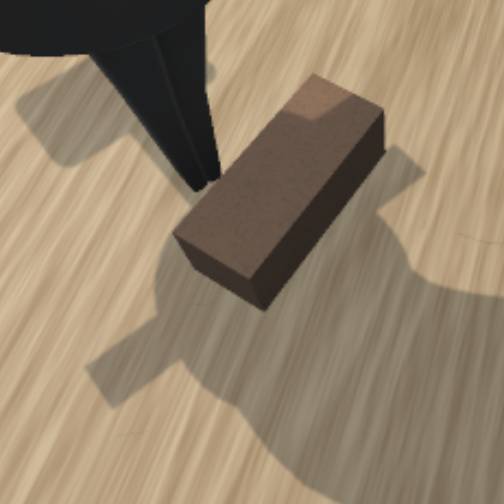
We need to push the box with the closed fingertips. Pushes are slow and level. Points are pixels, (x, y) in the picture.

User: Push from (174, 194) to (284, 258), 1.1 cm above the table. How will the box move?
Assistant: It slides, and turns counterclockwise by about 45° (seen from above).
